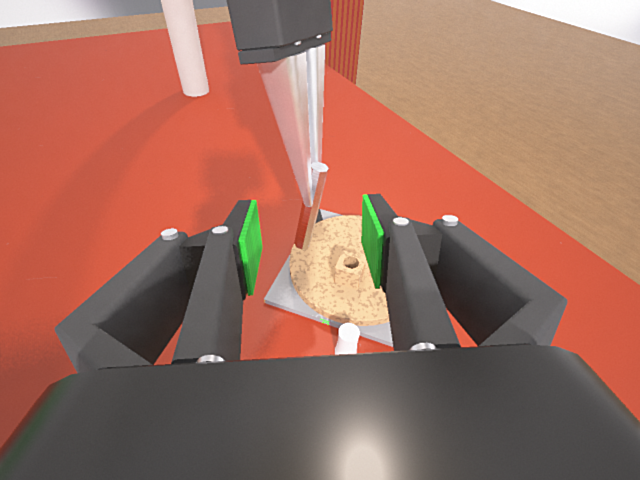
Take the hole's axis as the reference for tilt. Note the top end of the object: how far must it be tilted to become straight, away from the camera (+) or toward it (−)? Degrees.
-7°
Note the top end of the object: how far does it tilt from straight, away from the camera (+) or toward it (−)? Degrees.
7°
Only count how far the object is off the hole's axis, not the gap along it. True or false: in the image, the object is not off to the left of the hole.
False
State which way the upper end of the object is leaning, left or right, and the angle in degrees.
Right, 9 degrees
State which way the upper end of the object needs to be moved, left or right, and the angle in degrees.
Left, 9 degrees
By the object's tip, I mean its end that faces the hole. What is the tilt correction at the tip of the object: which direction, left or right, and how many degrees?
Right, 9°
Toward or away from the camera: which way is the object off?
Away from the camera
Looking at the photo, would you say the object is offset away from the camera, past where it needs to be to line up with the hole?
Yes
